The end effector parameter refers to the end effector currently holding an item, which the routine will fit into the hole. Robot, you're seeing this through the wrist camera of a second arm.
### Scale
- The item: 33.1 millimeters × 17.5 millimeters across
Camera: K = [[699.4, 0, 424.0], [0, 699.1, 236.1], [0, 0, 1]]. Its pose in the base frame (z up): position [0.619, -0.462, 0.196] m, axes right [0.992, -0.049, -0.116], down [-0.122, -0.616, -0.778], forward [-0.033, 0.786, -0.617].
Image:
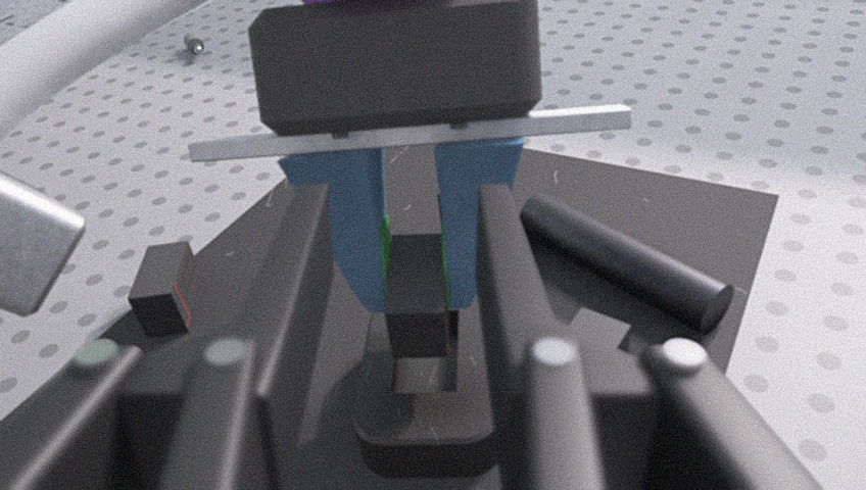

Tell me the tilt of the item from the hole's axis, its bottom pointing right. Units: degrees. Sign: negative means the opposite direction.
-1
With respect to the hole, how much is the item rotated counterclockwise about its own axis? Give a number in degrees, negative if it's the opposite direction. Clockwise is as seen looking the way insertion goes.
1
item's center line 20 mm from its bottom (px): (417, 276)
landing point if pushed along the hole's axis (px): (427, 345)
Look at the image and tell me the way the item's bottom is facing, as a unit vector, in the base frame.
[-0.03, 0.11, -0.99]
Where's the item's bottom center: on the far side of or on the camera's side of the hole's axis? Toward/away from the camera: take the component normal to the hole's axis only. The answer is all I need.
far side
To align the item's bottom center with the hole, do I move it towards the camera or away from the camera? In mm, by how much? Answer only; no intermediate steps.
towards, 1.7 mm
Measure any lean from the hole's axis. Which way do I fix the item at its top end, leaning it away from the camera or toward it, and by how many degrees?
Away from the camera, 6°
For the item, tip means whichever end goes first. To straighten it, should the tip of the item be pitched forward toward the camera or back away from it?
The tip should be pitched forward toward the camera.
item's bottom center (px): (422, 316)
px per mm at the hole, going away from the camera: 2.2
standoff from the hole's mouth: 13.8 mm
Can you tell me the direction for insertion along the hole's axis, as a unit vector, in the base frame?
[0.00, 0.00, -1.00]
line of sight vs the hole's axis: 43 degrees
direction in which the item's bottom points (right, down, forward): [0.08, 0.71, 0.70]
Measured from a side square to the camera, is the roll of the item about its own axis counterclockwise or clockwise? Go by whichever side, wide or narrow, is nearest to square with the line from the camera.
clockwise
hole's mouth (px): (426, 349)
